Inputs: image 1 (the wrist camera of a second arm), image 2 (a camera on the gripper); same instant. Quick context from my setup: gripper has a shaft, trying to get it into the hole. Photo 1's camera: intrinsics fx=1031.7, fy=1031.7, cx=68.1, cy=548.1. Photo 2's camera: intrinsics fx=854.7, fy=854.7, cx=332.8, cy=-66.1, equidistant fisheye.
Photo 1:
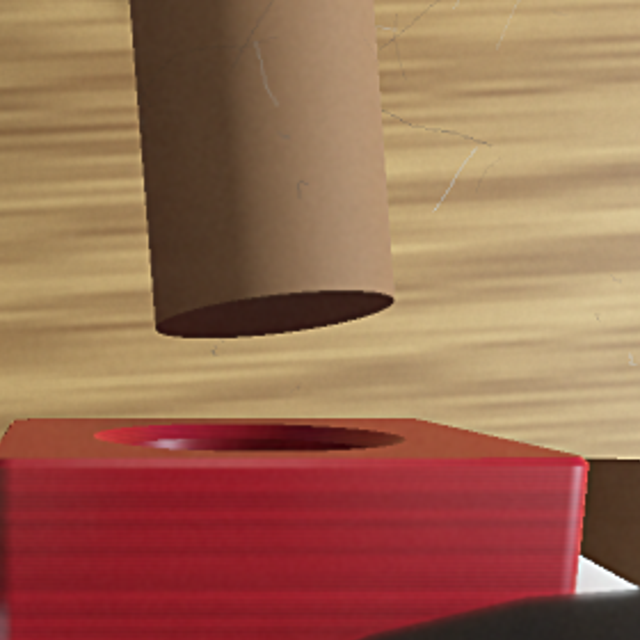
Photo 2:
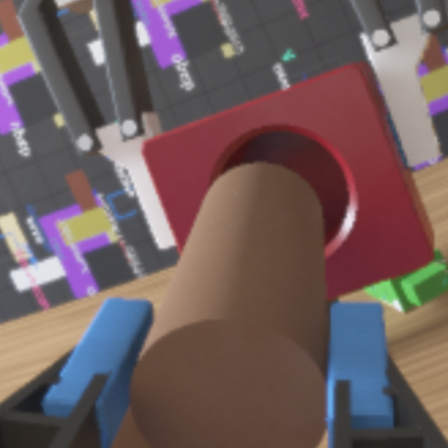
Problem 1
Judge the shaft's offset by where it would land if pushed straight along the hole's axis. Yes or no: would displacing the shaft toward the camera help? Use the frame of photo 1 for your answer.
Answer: Yes

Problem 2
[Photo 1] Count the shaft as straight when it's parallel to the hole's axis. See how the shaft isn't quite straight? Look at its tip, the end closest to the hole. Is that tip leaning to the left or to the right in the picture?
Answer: Right

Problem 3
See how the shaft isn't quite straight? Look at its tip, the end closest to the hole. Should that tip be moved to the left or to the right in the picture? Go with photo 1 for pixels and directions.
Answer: Left

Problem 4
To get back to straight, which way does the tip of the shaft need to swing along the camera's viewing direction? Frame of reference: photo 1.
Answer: Away from the camera
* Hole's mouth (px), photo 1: (245, 435)
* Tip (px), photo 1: (272, 316)
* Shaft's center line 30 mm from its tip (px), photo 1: (254, 81)
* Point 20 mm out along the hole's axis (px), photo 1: (251, 276)
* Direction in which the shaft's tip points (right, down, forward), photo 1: [0.08, 1.00, 0.04]
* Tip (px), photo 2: (261, 220)
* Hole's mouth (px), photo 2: (281, 198)
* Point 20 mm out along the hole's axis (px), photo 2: (267, 212)
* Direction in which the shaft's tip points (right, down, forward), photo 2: [-0.02, 0.00, 1.00]
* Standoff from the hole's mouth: 15 mm
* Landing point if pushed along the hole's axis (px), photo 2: (272, 209)
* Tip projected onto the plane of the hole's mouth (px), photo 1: (268, 434)
